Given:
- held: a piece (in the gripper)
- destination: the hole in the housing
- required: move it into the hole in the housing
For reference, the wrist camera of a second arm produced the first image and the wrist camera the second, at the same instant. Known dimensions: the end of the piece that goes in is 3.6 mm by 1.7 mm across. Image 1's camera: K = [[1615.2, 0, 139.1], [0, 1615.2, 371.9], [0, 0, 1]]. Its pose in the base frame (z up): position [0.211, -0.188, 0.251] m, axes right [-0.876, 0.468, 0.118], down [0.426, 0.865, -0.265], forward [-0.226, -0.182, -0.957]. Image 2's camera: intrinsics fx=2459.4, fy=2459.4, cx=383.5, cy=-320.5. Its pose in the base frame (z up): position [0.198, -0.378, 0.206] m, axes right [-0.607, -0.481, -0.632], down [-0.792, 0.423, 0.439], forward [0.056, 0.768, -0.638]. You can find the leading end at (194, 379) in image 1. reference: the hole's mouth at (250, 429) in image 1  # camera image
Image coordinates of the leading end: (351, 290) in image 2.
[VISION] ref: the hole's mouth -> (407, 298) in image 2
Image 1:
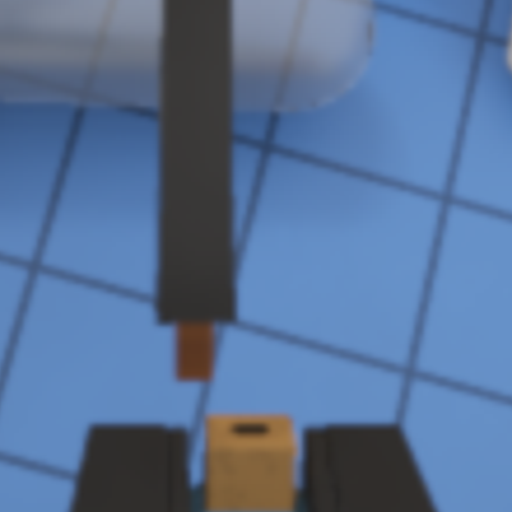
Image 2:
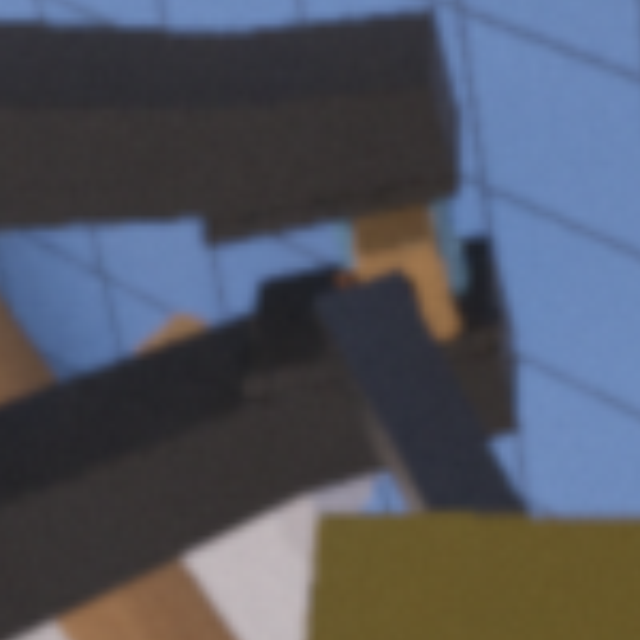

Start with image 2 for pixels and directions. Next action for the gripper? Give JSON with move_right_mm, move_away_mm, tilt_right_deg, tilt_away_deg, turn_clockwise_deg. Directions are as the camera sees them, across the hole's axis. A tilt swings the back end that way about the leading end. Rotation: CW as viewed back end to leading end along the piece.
{"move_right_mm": 4.2, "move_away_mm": 5.2, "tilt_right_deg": -9, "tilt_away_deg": 2, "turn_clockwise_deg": 1}
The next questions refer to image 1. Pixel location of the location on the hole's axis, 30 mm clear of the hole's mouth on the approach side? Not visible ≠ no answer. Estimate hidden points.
(260, 132)
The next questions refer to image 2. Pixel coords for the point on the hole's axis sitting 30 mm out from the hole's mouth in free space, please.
(441, 505)
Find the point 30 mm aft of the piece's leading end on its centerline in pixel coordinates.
(451, 480)
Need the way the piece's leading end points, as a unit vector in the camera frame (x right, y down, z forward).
[-0.23, -0.17, 0.96]
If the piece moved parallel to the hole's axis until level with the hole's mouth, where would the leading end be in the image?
(346, 247)
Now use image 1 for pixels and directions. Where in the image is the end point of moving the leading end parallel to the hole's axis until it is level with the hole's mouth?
(193, 448)
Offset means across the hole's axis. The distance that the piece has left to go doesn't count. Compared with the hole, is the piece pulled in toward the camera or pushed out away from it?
Pulled in
